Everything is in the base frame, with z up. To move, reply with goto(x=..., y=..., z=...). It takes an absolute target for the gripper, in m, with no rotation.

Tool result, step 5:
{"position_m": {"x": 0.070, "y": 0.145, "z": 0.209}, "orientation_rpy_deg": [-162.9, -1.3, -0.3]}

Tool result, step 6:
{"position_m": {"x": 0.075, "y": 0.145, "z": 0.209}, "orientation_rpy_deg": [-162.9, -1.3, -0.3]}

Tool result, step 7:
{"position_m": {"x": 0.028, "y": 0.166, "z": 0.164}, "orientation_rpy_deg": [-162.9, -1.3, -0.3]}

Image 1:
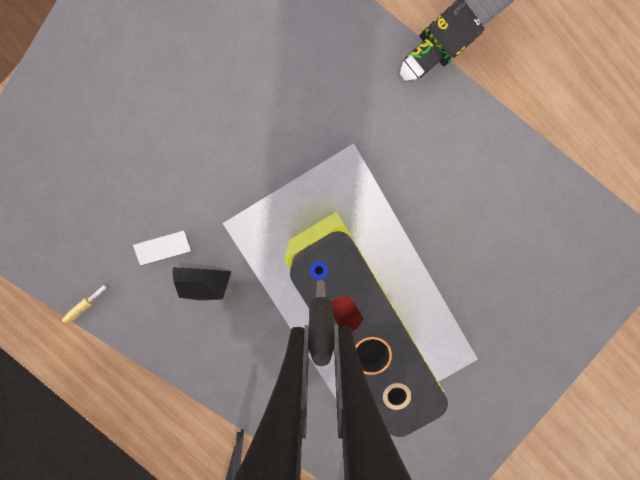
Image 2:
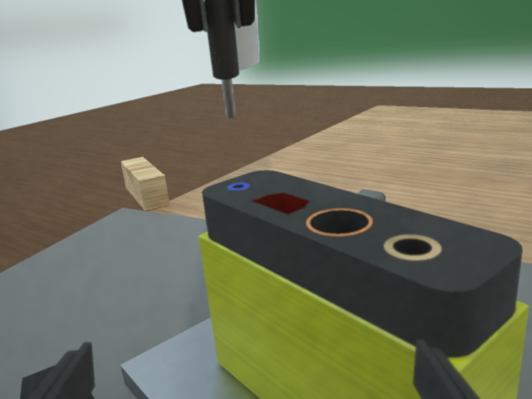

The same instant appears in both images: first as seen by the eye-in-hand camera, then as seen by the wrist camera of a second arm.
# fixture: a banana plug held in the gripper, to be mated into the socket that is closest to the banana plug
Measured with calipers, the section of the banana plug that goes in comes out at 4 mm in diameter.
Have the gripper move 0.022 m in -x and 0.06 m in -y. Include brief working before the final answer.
Now at {"x": 0.028, "y": 0.166, "z": 0.164}
Move by {"x": -0.022, "y": -0.060, "z": 0.000}
x: 0.028 - 0.022 = 0.006
y: 0.166 - 0.060 = 0.106
z: 0.164 + 0.000 = 0.164
Answer: goto(x=0.006, y=0.106, z=0.164)
